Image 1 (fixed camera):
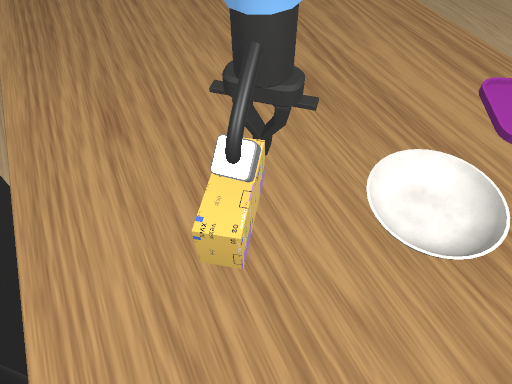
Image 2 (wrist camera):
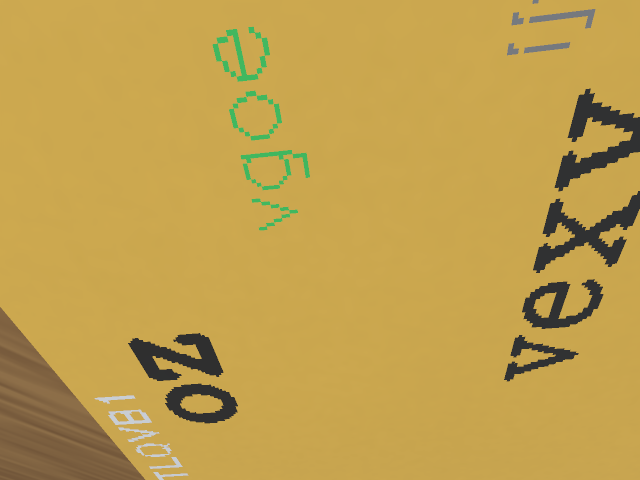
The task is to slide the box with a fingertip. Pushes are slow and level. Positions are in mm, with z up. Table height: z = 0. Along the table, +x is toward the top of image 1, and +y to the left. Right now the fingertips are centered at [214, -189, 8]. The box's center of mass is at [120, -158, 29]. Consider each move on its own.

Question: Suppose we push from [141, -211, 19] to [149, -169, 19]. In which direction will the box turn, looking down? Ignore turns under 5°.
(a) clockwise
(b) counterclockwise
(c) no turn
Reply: b

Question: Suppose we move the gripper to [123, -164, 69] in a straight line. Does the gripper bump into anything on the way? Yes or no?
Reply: Yes

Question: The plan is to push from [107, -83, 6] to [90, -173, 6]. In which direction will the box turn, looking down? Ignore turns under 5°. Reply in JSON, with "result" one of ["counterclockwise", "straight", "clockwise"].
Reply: {"result": "counterclockwise"}

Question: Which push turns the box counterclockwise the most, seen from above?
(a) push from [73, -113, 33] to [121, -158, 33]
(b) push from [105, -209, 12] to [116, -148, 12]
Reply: (a)

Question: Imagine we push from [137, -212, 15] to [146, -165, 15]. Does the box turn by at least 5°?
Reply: Yes.

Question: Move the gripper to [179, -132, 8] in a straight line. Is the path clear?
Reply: No.
